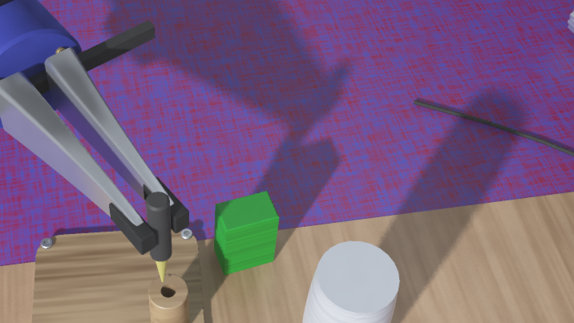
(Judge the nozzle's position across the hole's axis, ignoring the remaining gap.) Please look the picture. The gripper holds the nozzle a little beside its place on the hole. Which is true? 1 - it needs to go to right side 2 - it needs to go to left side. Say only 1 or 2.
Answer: 1

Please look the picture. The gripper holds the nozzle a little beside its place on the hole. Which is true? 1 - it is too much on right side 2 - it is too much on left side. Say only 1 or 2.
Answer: 2

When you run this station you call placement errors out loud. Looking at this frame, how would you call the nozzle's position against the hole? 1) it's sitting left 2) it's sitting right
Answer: 1

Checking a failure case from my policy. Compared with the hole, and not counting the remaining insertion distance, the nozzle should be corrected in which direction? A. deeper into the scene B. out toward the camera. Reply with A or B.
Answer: B

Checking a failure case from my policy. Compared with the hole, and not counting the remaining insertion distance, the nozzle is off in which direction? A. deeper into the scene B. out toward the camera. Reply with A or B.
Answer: A

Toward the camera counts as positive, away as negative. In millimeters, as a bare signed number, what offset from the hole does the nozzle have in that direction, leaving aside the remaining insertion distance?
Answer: -3.7
